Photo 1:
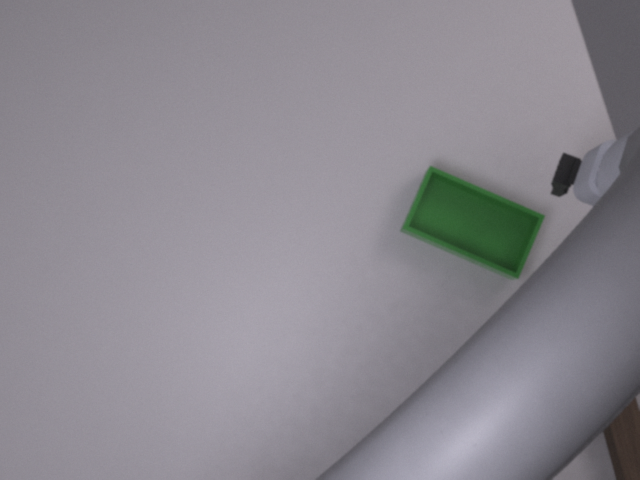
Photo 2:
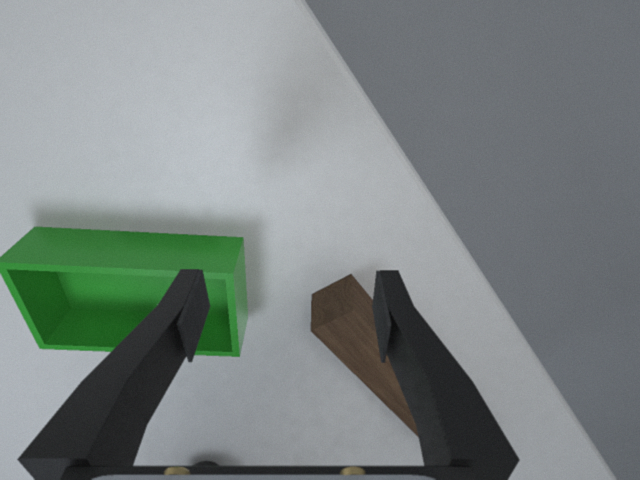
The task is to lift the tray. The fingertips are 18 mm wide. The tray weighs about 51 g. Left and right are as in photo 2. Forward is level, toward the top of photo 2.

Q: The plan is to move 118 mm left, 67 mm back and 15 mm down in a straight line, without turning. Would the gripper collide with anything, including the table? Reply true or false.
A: false
